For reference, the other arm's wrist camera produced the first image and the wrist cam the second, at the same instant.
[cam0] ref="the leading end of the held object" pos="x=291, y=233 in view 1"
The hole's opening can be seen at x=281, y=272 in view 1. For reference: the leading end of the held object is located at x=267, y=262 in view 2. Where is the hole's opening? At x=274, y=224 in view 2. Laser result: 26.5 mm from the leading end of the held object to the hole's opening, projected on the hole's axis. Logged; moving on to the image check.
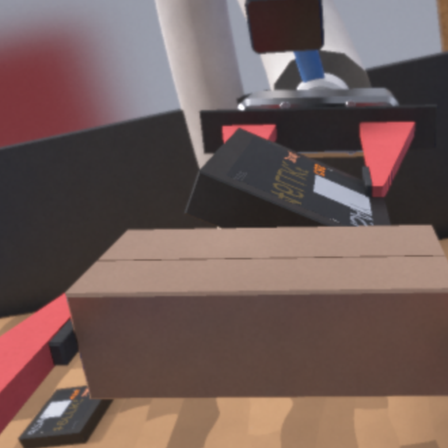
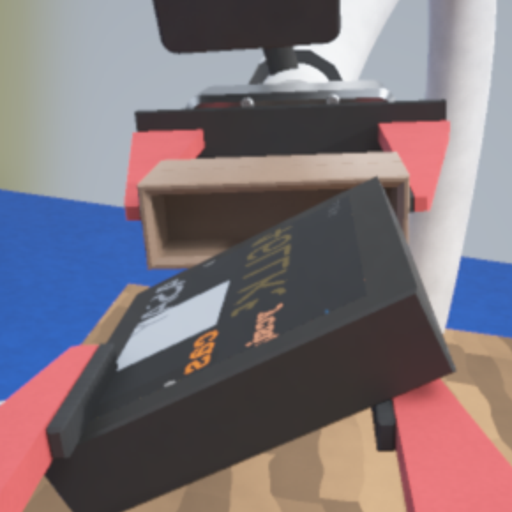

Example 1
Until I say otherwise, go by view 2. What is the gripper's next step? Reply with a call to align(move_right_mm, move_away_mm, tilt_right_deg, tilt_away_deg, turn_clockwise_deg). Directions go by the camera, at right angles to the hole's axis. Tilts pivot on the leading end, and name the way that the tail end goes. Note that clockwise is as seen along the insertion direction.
align(0.1, -0.7, 0, 0, 25)
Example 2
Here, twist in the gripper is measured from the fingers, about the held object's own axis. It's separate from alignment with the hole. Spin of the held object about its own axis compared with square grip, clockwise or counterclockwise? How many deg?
Counterclockwise, 24.7 degrees
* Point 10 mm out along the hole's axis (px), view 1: x=285, y=255
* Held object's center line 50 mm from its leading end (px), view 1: x=302, y=183
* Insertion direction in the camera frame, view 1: [-0.02, 0.41, -0.91]
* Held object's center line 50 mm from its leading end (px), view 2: x=246, y=371
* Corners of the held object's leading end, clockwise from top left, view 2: x=140, y=293, x=375, y=178, x=399, y=229, x=168, y=338
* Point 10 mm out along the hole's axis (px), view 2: x=272, y=236
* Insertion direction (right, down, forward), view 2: [0.02, -0.41, 0.91]
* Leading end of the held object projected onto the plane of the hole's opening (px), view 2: x=273, y=227
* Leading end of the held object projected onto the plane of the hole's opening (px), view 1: x=282, y=275
